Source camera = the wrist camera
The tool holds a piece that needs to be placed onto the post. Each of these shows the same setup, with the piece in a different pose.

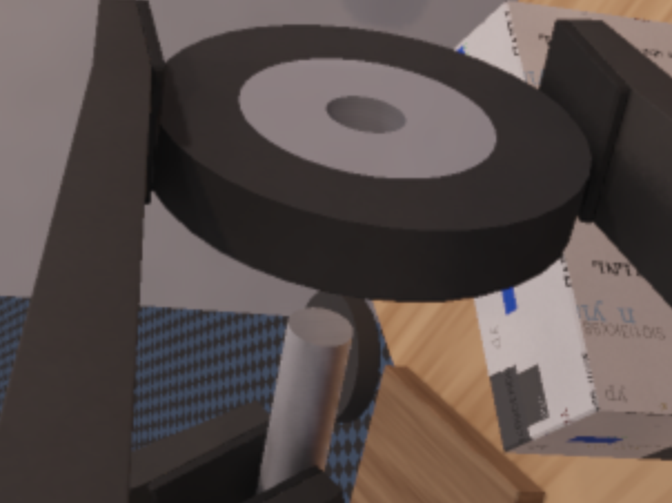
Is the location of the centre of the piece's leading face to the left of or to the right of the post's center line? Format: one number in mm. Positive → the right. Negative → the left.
+0.3
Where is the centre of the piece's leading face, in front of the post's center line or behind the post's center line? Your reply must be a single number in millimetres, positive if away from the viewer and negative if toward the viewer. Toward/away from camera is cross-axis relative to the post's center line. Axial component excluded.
+0.3
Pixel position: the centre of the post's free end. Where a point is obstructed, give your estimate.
[320, 326]

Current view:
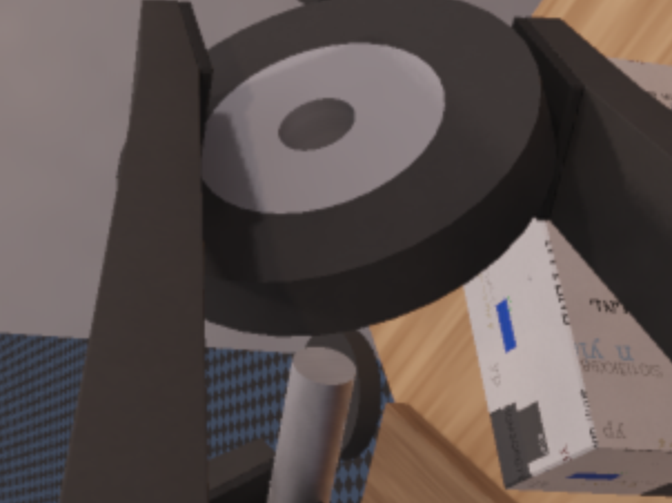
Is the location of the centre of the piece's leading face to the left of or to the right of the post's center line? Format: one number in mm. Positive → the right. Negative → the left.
-2.2
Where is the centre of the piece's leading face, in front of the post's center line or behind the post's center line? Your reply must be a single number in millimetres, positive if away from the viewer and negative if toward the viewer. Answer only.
-1.5
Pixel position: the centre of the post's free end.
[324, 365]

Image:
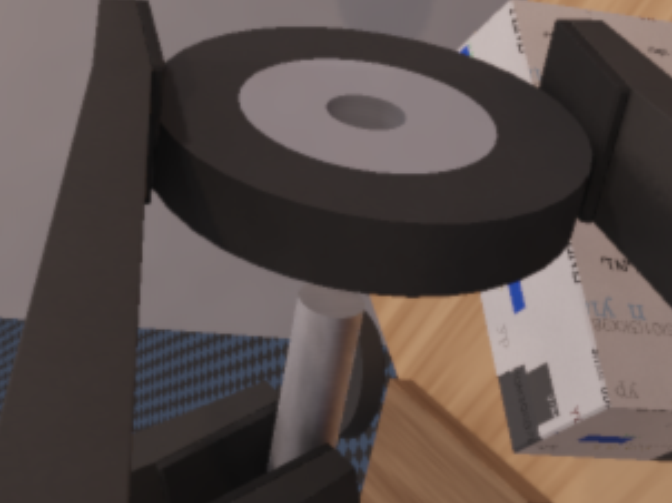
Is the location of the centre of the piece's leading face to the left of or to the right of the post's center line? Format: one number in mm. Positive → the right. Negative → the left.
-0.1
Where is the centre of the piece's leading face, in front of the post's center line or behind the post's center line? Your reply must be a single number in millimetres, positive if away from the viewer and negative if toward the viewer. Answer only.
+0.3
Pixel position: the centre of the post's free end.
[331, 299]

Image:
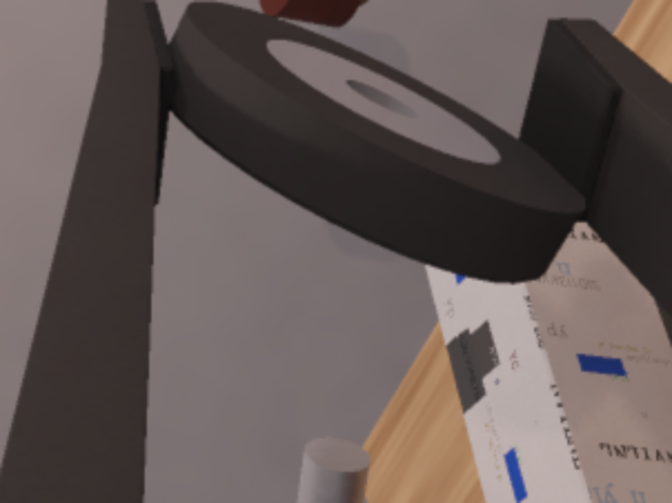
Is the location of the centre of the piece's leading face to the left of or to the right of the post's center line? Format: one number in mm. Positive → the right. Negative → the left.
-3.9
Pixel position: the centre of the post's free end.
[337, 454]

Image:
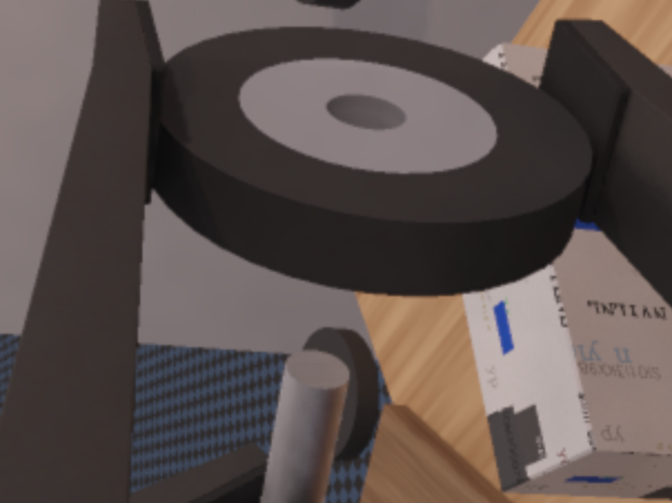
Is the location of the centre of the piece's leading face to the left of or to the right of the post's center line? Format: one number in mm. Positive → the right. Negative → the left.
0.0
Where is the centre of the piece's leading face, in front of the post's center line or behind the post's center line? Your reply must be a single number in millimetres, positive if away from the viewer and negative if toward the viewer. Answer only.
0.0
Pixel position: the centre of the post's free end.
[317, 369]

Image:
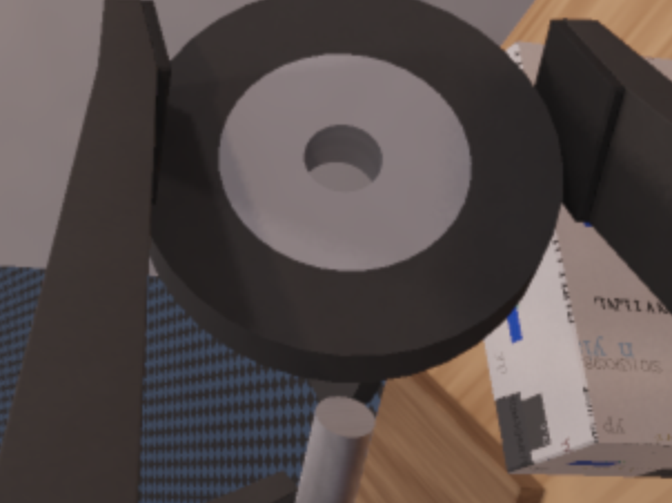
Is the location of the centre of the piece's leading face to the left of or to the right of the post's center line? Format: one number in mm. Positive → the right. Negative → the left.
-6.8
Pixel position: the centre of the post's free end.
[345, 416]
